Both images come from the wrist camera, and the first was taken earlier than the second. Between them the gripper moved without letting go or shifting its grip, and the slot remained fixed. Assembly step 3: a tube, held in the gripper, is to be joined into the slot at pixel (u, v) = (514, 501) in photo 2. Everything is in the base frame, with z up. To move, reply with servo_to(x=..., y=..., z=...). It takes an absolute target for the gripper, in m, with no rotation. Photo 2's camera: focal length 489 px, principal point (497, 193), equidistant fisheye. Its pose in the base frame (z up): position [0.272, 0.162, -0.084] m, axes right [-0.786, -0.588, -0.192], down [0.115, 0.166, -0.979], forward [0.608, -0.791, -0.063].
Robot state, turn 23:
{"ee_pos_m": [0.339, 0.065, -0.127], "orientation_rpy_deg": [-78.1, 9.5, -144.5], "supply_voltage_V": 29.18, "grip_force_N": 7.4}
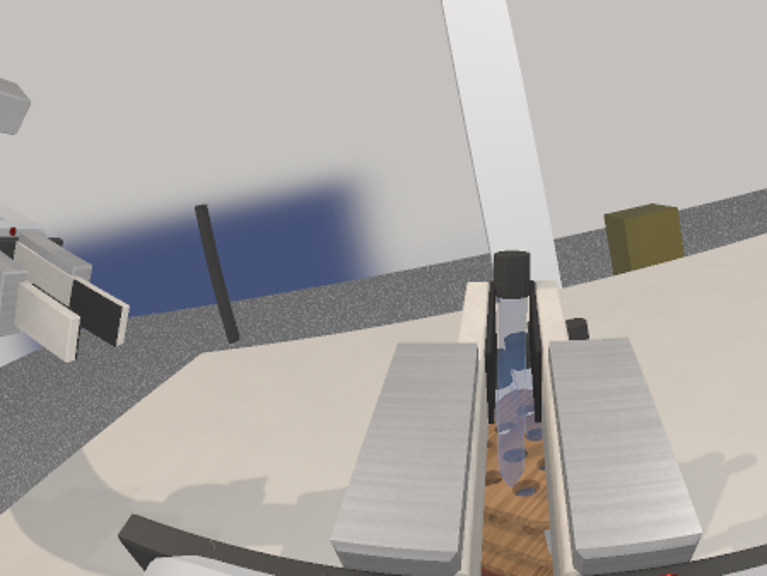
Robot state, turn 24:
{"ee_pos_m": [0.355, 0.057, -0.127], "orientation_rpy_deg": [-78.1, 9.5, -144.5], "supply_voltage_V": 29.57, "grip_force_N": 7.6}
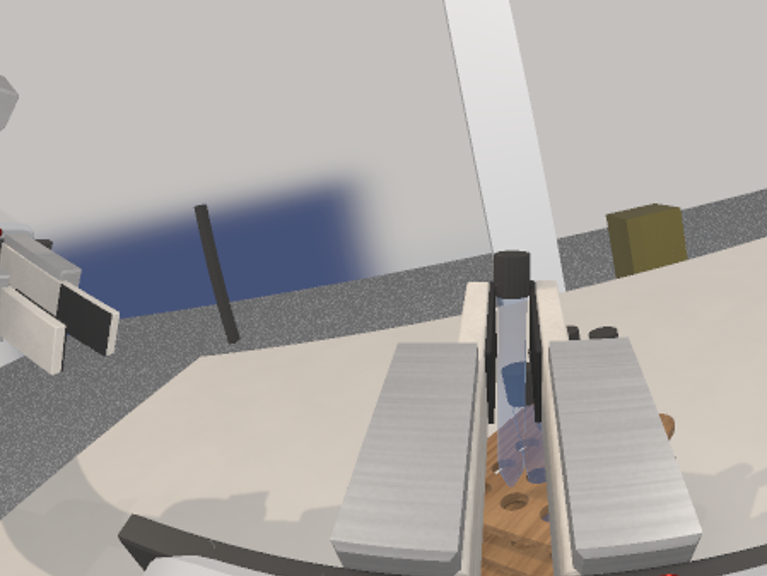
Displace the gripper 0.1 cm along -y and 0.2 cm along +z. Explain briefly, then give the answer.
Now at [0.355, 0.057, -0.127]
Move by [0.000, -0.001, 0.002]
x: 0.355 + 0.000 = 0.355
y: 0.057 - 0.001 = 0.056
z: -0.127 + 0.002 = -0.125
=> servo_to(x=0.355, y=0.056, z=-0.125)

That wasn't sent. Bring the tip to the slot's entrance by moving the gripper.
servo_to(x=0.354, y=0.059, z=-0.132)

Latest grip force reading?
7.6 N
